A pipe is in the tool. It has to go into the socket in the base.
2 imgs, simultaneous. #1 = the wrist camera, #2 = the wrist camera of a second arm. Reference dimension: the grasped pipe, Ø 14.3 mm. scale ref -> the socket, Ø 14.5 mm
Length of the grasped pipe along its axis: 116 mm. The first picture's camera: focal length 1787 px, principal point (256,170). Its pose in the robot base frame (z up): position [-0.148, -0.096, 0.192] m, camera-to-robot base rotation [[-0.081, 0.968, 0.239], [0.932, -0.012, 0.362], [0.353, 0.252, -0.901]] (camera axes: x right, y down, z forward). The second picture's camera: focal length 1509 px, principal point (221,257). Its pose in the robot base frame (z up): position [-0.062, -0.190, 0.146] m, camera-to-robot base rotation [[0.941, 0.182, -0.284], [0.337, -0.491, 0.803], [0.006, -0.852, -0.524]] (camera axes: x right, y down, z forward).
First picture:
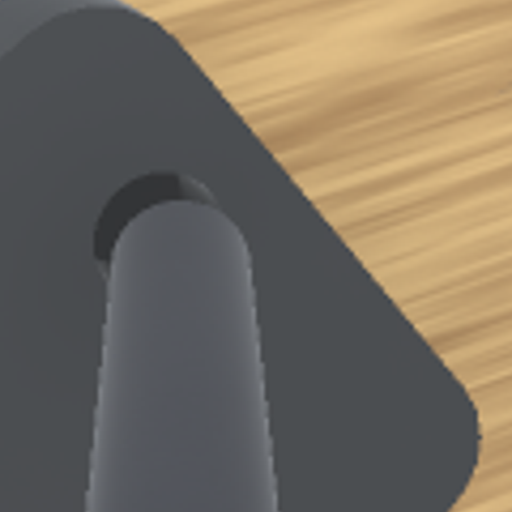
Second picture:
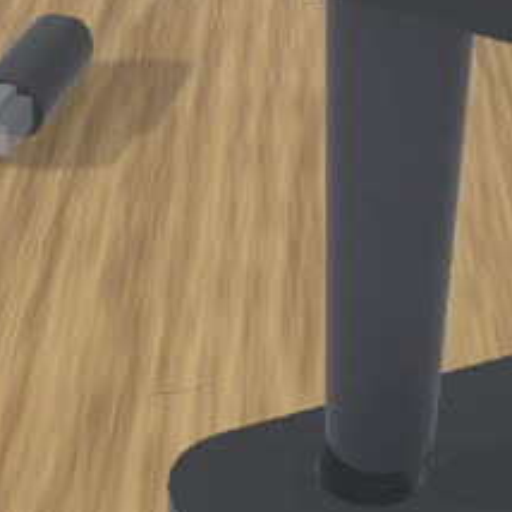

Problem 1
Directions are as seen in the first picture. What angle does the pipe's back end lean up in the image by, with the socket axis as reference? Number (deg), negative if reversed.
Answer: -1

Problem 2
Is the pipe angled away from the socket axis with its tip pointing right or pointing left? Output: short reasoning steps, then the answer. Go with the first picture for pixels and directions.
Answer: Tip at (180,266)
50 mm back along its center line: (182,490)
If it were straight, that would be at (382,458)
The difference has a component of 190.7 px left
At about 12.2 px/mm, that's 190.7 / 12.2 = 15.6 mm
Its back end leans asin(15.6 / 50) = 18° that way, so its tip points right
Answer: Right

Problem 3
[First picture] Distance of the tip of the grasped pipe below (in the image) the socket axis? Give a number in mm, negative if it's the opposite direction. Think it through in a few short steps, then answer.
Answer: Tip at (180,266), socket at (159,237)
Gap along the axis ≈ 7.3 mm
Pushed straight in, it lands at (159,245)
Its miss has a component of 8.1 px down in the image
Scale that way ≈ 8.91 px/mm
Offset = 8.1 / 8.91 = 0.9 mm
Answer: 0.9
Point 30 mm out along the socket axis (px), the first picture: (258,331)
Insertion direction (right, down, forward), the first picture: [-0.35, -0.25, 0.90]
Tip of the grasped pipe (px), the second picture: (379,427)
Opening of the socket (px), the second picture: (369,470)
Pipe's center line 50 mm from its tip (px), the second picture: (393,156)
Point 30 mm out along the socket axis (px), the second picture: (383,277)
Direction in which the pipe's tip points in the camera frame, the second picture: [0.05, 0.65, 0.76]
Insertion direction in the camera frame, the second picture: [-0.01, 0.85, 0.52]
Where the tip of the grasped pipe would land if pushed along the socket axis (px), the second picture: (376,471)
